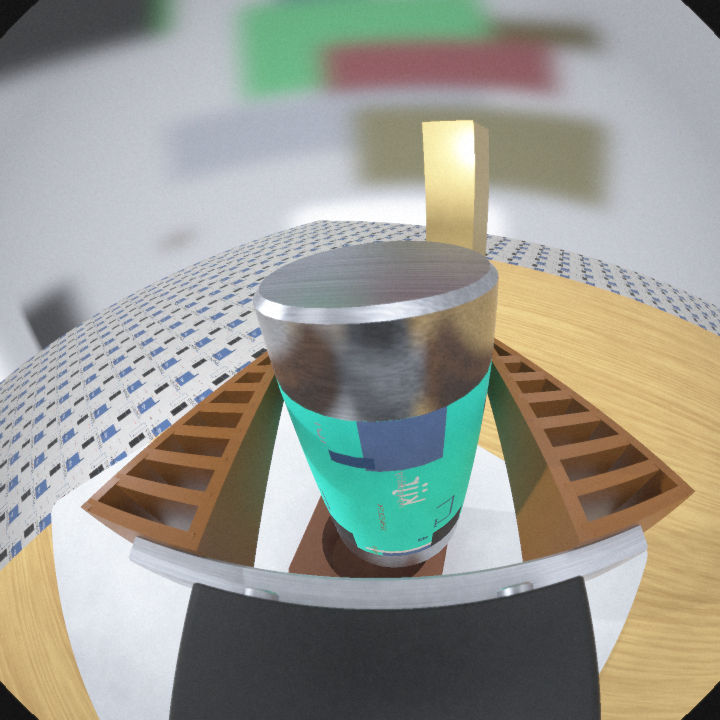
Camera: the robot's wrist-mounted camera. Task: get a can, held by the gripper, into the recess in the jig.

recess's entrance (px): (376, 537)
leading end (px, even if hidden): (397, 512)
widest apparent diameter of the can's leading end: 114 px
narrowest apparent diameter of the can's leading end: 96 px
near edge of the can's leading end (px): (399, 564)
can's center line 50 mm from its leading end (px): (392, 449)
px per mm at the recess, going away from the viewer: 1.6
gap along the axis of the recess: 27.1 mm
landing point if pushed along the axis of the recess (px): (396, 531)

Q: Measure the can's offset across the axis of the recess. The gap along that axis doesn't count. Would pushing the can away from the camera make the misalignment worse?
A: Yes

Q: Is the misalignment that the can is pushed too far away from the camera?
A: Yes

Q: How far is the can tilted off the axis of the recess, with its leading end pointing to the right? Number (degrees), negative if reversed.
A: +3

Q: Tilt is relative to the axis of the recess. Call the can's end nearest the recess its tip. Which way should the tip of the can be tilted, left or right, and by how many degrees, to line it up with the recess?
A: Left, 3 degrees

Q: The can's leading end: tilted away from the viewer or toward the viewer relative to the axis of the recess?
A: toward
